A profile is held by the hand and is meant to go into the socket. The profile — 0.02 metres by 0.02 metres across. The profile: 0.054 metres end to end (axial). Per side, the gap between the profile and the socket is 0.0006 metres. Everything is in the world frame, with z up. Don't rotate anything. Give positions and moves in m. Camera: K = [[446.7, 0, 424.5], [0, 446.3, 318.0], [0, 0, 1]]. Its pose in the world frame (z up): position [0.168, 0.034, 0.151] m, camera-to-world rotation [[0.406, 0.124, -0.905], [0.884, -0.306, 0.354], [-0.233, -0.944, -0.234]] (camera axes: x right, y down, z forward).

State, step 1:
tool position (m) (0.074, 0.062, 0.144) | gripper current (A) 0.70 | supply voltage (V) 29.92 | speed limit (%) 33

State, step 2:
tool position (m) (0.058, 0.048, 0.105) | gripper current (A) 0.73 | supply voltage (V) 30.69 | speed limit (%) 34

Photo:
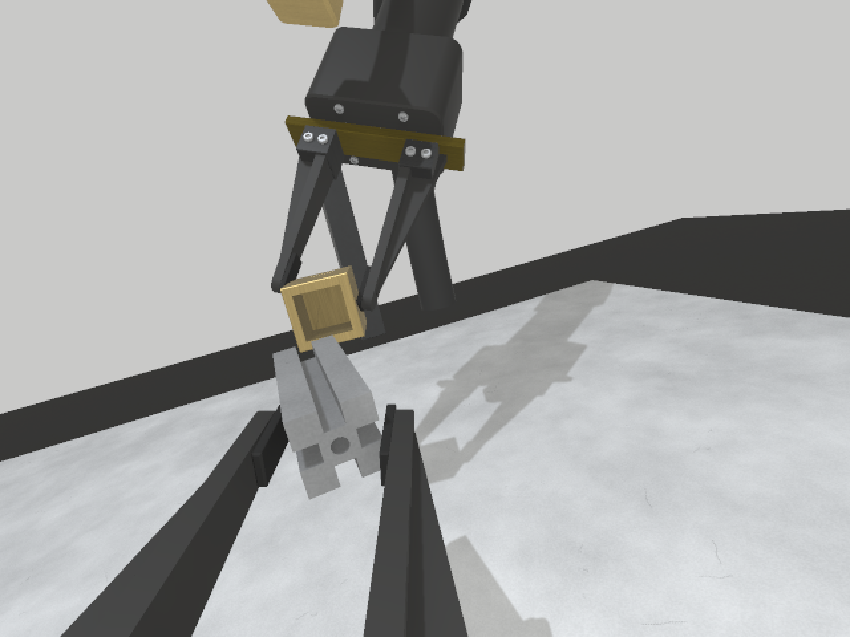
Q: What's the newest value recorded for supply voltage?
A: 30.69 V
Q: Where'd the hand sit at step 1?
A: (0.074, 0.062, 0.144)
